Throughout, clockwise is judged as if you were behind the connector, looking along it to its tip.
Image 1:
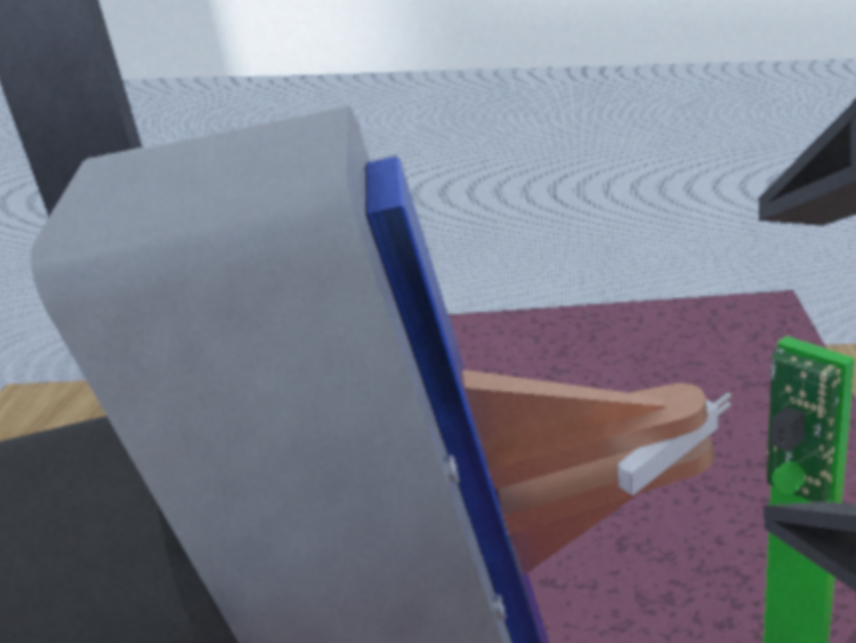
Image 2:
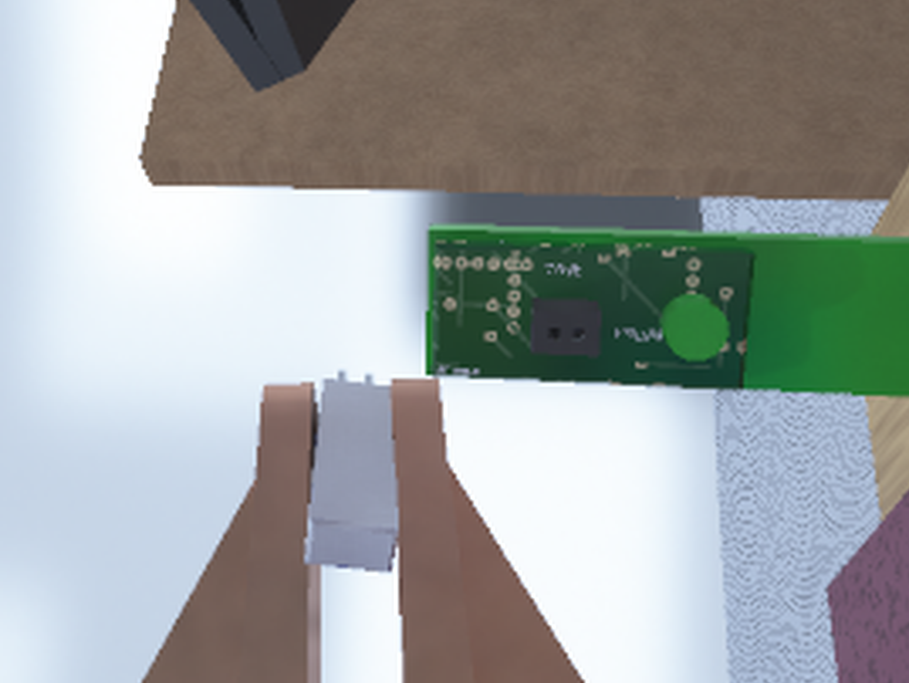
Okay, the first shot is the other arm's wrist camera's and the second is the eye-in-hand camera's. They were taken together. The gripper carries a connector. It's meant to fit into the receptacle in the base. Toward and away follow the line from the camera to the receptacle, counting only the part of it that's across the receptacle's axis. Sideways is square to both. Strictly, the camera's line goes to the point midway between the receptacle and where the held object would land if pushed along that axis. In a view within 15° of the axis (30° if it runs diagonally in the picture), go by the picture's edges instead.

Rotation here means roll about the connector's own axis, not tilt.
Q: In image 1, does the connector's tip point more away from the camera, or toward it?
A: away
